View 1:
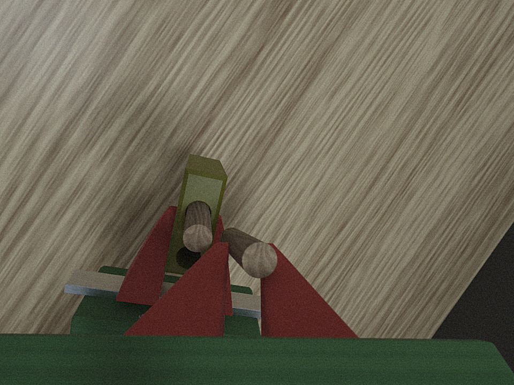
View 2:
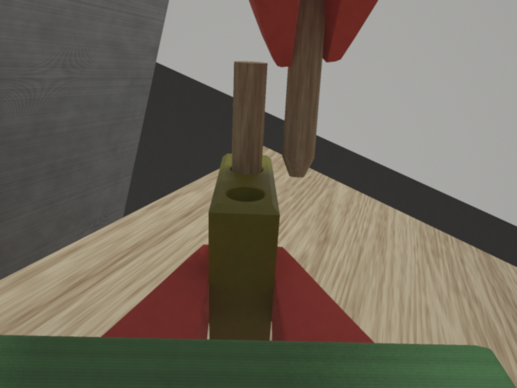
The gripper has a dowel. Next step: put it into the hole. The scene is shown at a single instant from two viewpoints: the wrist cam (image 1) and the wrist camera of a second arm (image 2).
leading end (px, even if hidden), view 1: [229, 237]
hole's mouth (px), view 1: [188, 257]
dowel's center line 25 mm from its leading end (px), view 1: [237, 243]
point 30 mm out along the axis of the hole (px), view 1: [186, 284]
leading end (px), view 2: [296, 176]
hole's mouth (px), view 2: [245, 193]
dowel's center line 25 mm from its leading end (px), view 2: [301, 104]
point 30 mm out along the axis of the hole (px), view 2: [249, 96]
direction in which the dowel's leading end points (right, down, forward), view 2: [-0.05, 0.98, 0.17]
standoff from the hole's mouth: 1.0 mm
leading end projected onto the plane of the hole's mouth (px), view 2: [296, 179]
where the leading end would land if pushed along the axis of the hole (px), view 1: [229, 237]
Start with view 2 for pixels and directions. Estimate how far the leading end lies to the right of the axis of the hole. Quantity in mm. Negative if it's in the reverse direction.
+16.8
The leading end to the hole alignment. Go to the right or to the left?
left
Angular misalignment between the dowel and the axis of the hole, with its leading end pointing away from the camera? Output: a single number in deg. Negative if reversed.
-13
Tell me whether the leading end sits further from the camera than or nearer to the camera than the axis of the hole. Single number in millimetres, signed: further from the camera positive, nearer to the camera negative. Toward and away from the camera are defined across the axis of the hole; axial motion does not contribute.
+16.0
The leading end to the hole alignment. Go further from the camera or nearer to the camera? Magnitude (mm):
16.0 mm nearer
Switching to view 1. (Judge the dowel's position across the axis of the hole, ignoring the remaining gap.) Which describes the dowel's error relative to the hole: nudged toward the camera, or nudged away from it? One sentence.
It's nudged toward the camera.
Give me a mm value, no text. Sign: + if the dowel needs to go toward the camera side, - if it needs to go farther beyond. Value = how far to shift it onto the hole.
-9.2
